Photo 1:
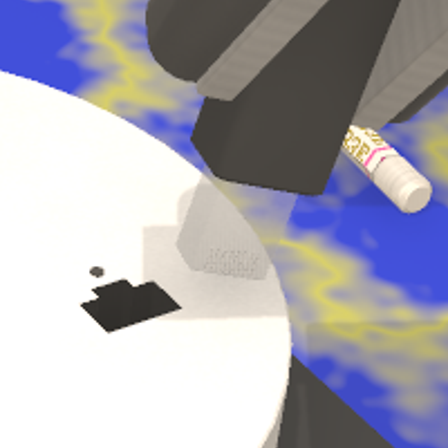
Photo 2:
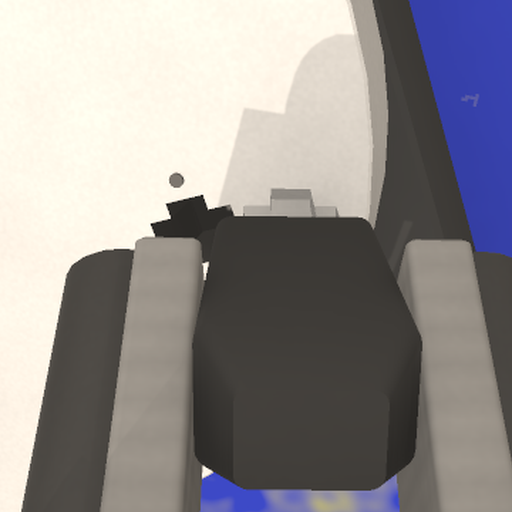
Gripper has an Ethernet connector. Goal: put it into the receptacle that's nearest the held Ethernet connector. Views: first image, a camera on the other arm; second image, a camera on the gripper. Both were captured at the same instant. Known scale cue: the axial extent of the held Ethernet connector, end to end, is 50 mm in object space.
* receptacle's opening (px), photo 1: (131, 306)
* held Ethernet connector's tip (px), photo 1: (219, 264)
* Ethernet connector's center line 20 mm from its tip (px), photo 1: (267, 136)
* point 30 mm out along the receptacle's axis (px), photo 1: (152, 117)
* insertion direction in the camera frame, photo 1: [-0.12, 0.77, 0.63]
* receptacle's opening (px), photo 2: (198, 238)
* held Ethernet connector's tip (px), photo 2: (289, 230)
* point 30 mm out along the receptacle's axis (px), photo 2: (101, 348)
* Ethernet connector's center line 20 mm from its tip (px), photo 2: (295, 285)
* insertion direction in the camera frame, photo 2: [0.25, -0.34, 0.91]
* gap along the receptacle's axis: 3.1 mm
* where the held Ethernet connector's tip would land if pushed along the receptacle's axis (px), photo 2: (295, 221)
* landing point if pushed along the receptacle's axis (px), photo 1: (216, 282)
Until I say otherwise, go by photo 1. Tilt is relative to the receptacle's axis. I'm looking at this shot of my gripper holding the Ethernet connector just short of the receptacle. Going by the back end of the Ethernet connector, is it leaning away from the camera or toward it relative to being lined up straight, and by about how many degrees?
Away from the camera, 11°
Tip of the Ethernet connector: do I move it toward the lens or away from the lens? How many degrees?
Away from the lens, 11°
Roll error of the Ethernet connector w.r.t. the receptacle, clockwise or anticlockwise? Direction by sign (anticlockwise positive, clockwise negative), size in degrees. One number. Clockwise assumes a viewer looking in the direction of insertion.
-18
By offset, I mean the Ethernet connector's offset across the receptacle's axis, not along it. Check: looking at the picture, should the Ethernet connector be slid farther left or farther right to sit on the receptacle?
Farther left
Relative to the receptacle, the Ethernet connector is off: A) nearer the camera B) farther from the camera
B
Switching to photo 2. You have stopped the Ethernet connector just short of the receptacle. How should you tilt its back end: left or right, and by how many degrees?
Left, 15°
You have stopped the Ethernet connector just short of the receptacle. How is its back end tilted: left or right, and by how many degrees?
Right, 15°
